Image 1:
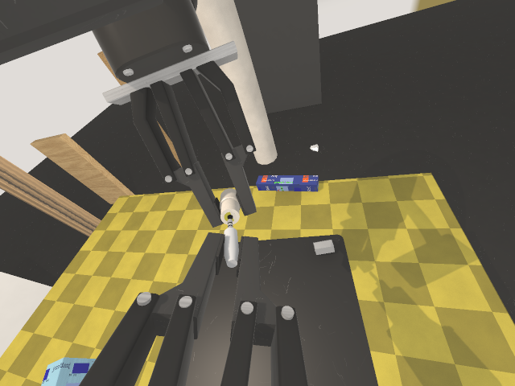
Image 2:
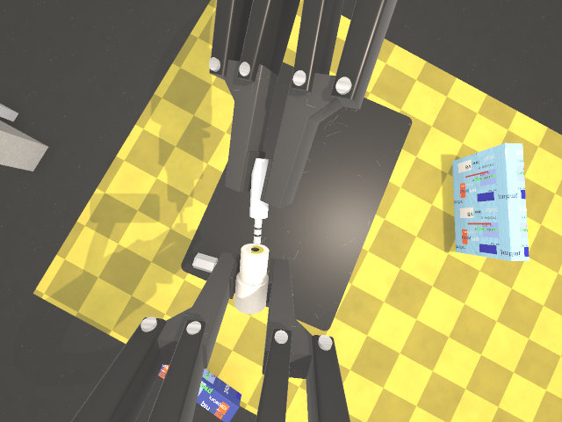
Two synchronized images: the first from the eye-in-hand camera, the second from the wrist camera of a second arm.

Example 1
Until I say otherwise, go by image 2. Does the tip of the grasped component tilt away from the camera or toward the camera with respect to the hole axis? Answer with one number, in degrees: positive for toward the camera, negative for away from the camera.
1.0

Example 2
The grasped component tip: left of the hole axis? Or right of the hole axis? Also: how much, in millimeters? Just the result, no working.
right, 0.6 mm

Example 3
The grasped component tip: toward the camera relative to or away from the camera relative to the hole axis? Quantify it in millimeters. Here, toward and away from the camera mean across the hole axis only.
away, 0.9 mm

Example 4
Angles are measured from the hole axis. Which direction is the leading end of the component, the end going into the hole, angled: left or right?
right
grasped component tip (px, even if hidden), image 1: (229, 220)
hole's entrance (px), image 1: (230, 217)
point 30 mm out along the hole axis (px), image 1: (229, 245)
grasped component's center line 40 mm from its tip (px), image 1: (232, 263)
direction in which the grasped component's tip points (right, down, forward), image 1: [-0.15, -0.44, 0.89]
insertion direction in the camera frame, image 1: [-0.12, -0.44, 0.89]
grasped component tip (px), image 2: (257, 243)
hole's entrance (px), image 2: (255, 249)
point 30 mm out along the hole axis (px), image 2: (260, 188)
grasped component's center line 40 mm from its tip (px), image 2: (262, 159)
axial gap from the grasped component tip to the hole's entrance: 2.7 mm
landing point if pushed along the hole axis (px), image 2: (256, 248)
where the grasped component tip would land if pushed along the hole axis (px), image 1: (229, 218)
